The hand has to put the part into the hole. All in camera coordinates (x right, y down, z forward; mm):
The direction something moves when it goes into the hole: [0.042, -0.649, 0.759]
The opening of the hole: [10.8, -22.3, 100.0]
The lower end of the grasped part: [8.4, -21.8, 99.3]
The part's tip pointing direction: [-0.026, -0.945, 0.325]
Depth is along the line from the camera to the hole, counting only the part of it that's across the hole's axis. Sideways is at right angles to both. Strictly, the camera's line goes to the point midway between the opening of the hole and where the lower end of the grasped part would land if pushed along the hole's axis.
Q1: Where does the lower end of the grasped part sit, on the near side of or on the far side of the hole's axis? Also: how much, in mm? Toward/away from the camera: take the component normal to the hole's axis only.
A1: 0.4 mm to the near side
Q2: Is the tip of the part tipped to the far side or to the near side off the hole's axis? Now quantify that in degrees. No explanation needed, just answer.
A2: 31 degrees to the near side
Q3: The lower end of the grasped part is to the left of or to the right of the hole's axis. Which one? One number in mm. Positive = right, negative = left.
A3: -2.3
